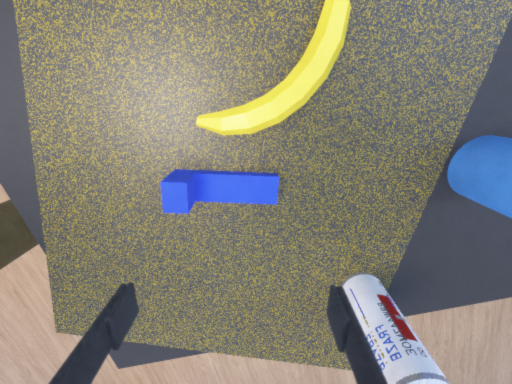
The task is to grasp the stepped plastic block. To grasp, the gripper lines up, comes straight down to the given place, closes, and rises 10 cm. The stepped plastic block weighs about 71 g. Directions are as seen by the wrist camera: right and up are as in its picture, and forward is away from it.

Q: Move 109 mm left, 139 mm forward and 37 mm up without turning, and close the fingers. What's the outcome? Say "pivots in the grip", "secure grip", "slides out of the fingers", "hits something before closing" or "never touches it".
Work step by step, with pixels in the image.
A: Open fingertips: (96, 205) and (184, 206)
Their height above the table: 33 mm
Way in: a finger hits the stepped plastic block at (182, 203).
Answer: hits something before closing

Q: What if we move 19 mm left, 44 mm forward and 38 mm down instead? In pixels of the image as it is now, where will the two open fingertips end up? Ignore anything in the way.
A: (140, 326) and (279, 327)

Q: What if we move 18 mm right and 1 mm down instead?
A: (174, 298) and (365, 300)

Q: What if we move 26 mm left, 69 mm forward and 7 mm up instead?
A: (146, 248) and (267, 250)

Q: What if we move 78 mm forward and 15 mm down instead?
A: (184, 274) and (299, 275)

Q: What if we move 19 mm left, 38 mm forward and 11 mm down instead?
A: (136, 288) and (281, 290)

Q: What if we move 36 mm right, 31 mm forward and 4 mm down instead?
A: (220, 281) and (372, 282)

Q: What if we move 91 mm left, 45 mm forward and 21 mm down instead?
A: (30, 300) and (170, 302)

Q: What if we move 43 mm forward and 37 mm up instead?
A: (168, 212) and (308, 213)
